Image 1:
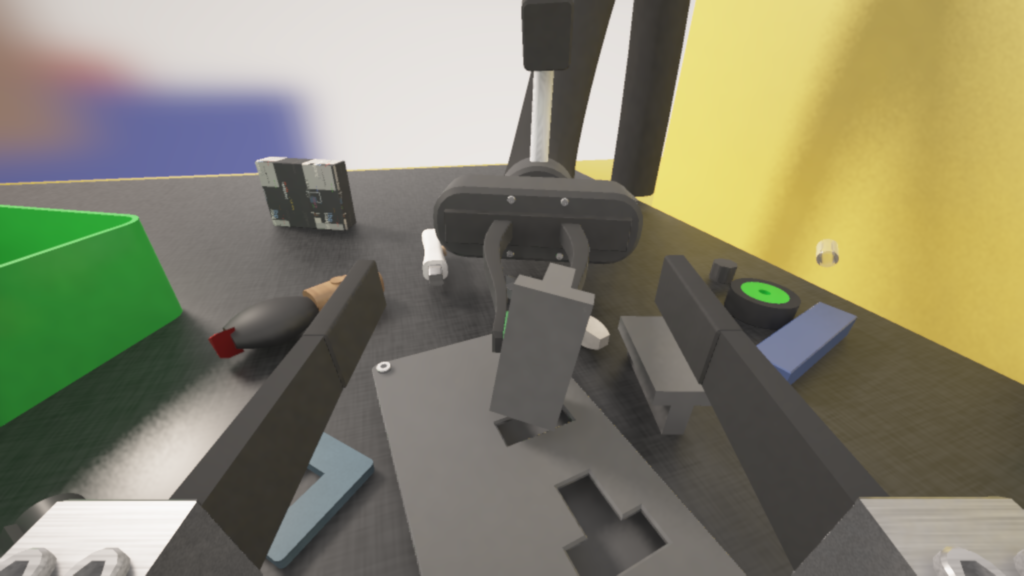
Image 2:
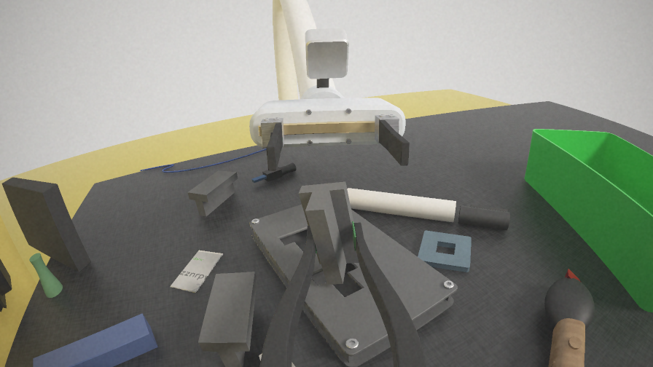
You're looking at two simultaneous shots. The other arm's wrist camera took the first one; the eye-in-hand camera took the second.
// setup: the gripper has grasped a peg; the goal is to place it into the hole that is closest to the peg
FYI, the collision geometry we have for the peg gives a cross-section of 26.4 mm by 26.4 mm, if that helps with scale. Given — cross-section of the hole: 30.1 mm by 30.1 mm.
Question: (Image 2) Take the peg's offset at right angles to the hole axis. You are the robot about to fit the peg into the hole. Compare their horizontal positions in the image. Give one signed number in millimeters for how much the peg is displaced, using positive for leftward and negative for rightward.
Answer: +1.4 mm
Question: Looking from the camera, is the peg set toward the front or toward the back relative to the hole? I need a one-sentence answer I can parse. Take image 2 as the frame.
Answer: It is set toward the back.
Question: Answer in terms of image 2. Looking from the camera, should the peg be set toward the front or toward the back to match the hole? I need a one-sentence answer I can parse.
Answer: It should be set toward the front.
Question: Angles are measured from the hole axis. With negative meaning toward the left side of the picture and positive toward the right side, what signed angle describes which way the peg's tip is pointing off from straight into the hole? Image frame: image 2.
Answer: +8°
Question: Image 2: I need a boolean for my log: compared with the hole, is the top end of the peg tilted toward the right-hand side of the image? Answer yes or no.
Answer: no
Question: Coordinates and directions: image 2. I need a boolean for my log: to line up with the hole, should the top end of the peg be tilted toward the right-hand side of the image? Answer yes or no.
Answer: yes
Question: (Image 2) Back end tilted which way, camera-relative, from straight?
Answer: Toward the camera.
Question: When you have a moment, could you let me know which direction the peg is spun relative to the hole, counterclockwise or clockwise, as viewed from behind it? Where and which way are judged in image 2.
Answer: Clockwise
